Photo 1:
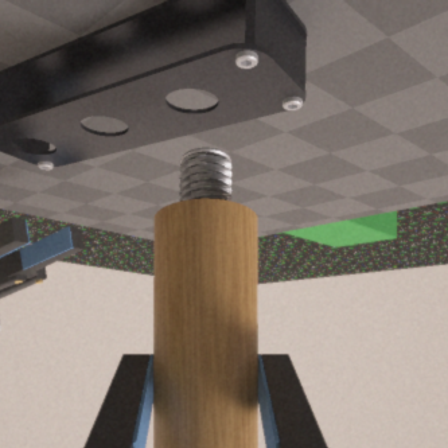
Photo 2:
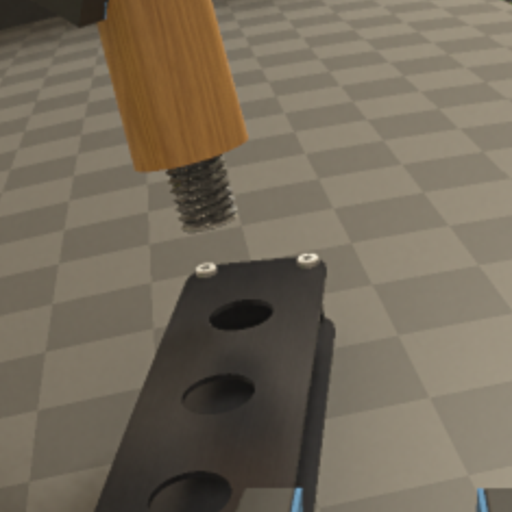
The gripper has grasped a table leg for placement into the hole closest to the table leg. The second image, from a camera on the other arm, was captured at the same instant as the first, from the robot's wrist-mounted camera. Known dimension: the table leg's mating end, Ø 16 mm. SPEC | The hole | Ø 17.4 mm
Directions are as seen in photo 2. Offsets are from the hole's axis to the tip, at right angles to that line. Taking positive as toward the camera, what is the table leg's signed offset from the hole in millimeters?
-11.1 mm
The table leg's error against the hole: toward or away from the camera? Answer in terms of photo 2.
Away
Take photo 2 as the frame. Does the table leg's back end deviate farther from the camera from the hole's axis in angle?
yes
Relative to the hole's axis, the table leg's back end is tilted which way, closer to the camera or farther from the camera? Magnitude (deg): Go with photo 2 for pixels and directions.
7 degrees farther
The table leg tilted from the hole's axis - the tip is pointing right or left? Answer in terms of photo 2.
right
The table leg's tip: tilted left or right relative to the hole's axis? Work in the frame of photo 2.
right
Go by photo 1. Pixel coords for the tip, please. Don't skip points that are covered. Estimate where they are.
(205, 160)
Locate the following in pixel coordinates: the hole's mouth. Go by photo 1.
(192, 101)
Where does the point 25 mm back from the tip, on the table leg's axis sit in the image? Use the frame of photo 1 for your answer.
(205, 238)
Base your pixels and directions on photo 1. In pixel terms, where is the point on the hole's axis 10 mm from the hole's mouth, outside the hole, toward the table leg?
(191, 132)
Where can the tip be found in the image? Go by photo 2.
(210, 222)
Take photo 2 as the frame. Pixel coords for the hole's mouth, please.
(241, 314)
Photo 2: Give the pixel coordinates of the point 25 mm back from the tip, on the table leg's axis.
(185, 132)
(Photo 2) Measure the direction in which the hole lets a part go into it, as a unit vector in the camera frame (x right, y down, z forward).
[0.10, 0.82, 0.57]
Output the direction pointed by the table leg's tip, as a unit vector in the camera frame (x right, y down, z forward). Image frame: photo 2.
[0.20, 0.86, 0.47]
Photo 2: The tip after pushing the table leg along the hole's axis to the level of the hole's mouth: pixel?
(225, 299)
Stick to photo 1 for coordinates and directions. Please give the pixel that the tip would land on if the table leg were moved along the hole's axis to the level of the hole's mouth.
(208, 86)
